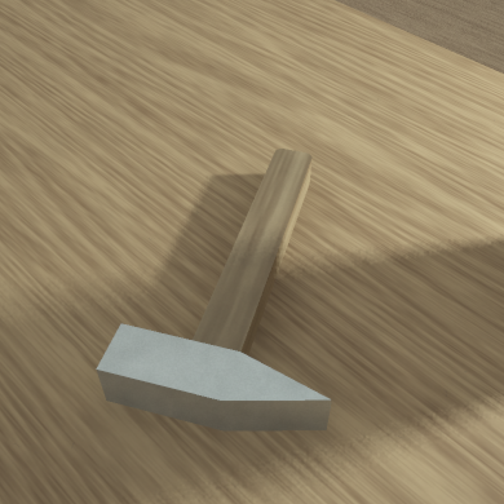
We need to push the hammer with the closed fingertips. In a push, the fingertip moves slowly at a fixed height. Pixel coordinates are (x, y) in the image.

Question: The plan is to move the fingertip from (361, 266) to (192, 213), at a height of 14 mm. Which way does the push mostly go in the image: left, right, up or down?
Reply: left

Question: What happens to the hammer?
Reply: It slides, and turns counterclockwise by about 35° (seen from above).
